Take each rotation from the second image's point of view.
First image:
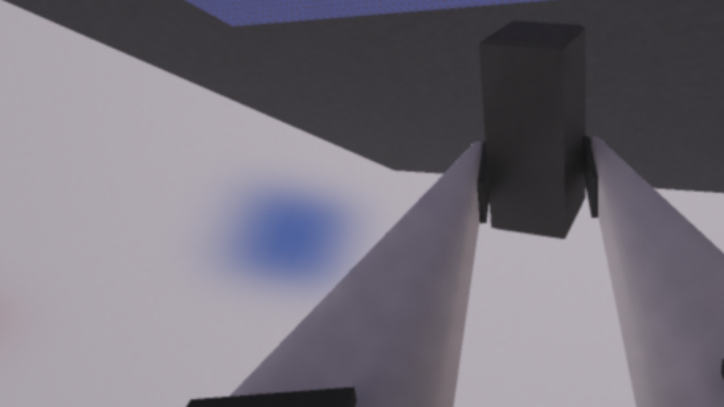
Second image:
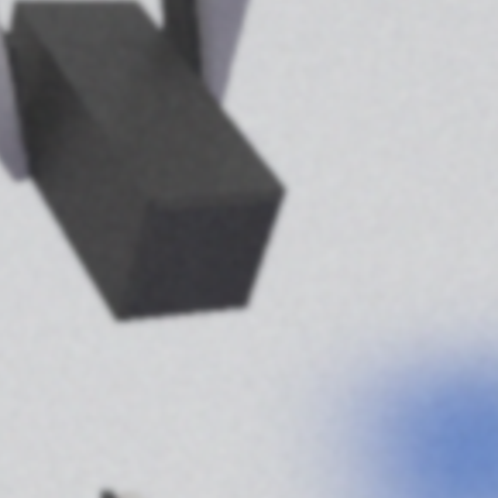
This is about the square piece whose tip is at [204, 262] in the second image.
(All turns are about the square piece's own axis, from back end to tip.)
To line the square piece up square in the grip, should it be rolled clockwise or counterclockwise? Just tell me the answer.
Counterclockwise

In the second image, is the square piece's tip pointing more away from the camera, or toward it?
Toward
